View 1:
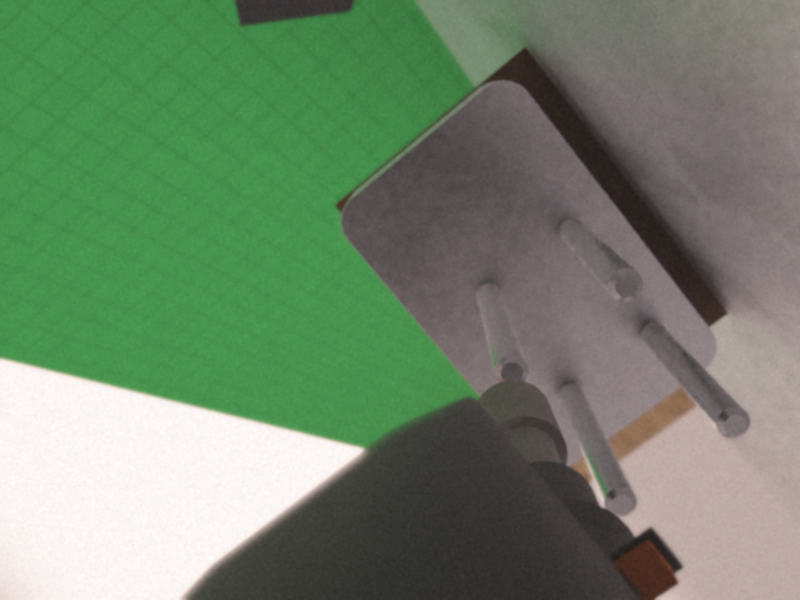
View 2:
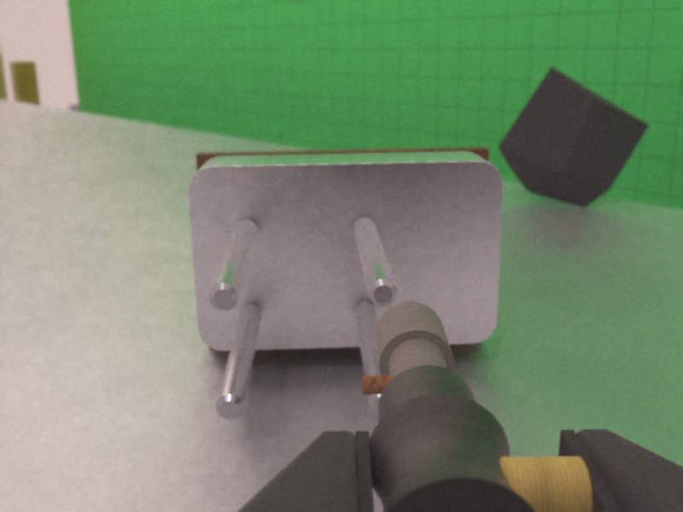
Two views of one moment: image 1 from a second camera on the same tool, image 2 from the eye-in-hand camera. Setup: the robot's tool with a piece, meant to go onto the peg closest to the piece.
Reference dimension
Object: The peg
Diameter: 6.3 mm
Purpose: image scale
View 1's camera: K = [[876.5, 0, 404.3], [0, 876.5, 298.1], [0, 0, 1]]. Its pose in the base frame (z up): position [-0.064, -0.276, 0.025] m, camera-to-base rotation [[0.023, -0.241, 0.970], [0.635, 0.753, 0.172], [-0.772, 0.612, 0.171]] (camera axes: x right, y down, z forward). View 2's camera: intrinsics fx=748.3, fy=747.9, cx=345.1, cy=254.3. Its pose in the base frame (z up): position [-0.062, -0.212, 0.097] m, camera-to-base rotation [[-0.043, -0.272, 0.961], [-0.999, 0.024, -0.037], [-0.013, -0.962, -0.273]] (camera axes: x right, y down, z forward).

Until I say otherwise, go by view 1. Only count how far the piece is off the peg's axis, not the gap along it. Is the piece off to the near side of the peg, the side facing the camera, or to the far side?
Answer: near
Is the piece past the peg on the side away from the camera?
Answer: No
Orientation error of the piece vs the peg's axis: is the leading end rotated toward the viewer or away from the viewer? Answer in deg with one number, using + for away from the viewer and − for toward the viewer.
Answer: -2
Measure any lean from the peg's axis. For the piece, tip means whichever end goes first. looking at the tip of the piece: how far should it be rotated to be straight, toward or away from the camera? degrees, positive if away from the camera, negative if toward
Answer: +2°
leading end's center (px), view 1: [512, 416]
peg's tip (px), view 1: [511, 372]
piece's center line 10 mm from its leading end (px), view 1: [520, 443]
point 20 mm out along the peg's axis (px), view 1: [523, 412]
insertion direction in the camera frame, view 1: [0.02, -0.24, 0.97]
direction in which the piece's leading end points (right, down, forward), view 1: [0.00, -0.27, 0.96]
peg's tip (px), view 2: [383, 294]
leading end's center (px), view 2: [409, 332]
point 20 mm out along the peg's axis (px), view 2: [393, 328]
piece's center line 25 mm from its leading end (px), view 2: [423, 395]
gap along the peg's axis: 25 mm
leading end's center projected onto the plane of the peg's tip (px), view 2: [394, 289]
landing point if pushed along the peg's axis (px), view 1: [499, 366]
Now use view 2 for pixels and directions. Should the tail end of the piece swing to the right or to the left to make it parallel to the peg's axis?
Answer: right
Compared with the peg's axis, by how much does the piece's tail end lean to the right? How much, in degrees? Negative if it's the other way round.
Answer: -2
